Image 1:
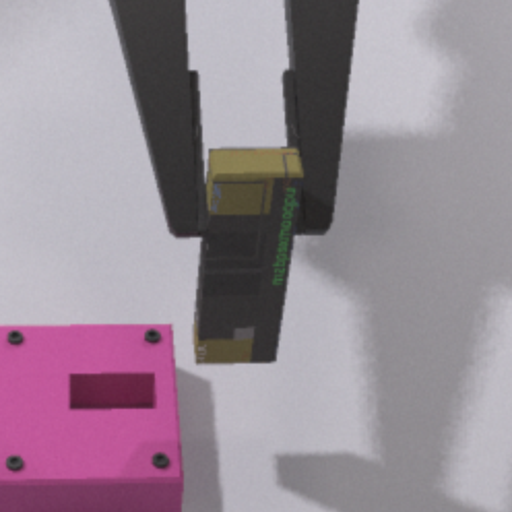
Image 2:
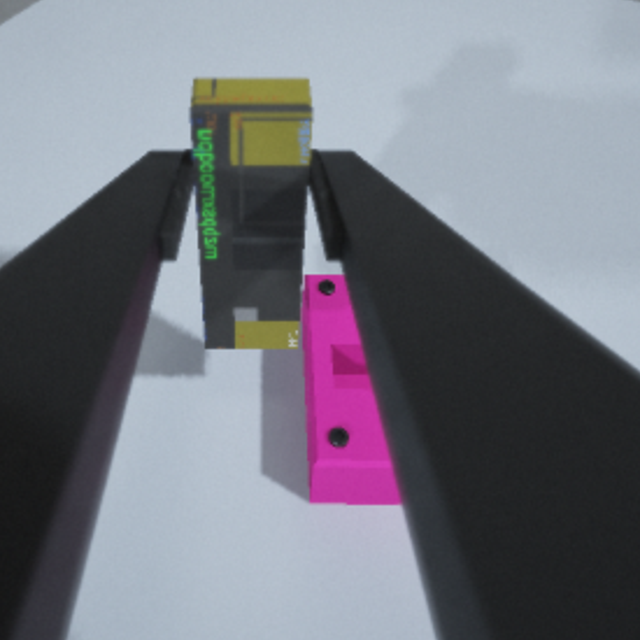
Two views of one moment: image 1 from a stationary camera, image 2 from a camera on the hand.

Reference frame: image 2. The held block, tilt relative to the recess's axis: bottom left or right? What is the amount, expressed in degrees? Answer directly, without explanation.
0°
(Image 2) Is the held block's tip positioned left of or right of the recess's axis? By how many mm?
Left, 29 mm
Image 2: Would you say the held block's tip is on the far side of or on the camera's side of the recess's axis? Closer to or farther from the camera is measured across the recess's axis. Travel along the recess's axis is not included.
Camera's side
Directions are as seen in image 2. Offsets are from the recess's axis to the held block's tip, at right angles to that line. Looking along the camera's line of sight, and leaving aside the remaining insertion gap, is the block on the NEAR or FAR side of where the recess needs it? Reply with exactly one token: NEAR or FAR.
NEAR
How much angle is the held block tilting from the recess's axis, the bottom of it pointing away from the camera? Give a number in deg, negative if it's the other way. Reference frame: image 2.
0
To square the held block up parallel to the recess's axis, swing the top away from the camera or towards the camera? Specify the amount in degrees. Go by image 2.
0°
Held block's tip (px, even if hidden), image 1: (233, 351)
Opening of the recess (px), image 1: (112, 390)
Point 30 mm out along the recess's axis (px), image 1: (115, 311)
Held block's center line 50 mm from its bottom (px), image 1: (250, 205)
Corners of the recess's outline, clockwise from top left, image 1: (68, 373), (155, 372), (157, 408), (69, 409)
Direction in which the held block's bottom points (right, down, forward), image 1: [-0.05, 0.64, 0.77]
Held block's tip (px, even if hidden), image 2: (251, 332)
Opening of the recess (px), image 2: (380, 366)
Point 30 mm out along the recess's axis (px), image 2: (395, 280)
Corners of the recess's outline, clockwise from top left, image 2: (330, 344), (423, 345), (432, 390), (334, 388)
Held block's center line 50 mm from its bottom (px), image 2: (251, 156)
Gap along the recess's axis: 14 mm
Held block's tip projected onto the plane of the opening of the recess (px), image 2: (251, 368)
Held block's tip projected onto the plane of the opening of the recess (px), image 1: (229, 385)
